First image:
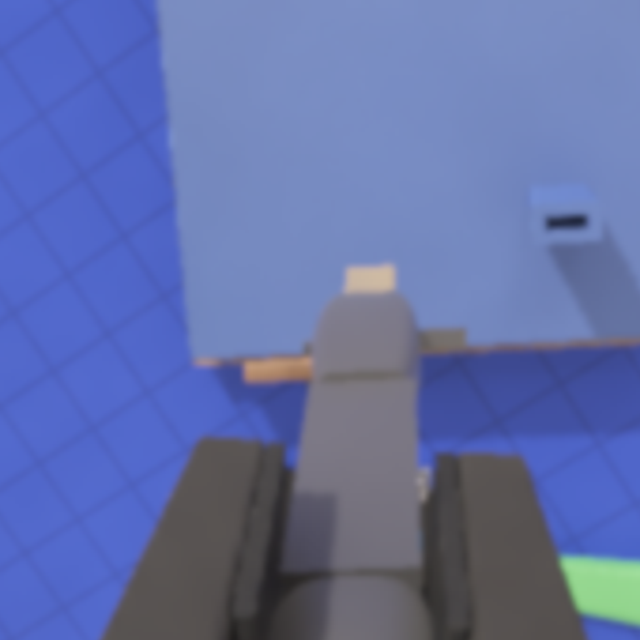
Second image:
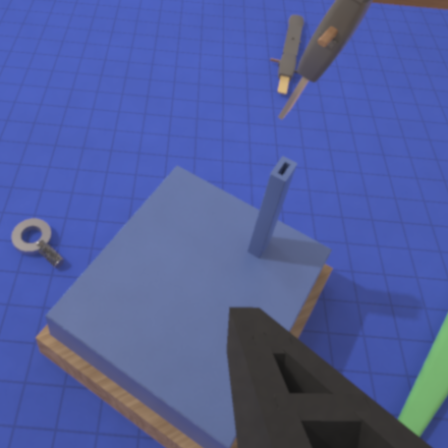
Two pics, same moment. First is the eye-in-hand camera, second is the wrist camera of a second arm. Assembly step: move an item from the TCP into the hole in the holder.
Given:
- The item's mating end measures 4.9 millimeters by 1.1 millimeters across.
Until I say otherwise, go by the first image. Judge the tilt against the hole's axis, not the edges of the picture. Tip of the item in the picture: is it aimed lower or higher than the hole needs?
higher

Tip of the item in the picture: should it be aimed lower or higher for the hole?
lower

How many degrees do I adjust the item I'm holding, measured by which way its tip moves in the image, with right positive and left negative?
5°

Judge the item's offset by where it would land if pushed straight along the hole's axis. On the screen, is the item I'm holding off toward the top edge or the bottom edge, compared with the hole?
bottom

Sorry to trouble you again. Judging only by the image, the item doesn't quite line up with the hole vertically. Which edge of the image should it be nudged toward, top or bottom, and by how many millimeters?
Top, 2.2 mm
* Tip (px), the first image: [371, 271]
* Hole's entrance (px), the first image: [566, 222]
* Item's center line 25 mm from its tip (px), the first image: [366, 356]
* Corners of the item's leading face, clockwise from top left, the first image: [347, 267], [394, 265], [394, 275], [348, 278]
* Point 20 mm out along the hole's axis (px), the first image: [572, 235]
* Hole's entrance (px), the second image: [284, 168]
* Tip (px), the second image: [284, 113]
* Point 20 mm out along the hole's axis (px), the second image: [298, 123]
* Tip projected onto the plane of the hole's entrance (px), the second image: [254, 216]
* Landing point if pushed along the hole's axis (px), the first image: [403, 237]
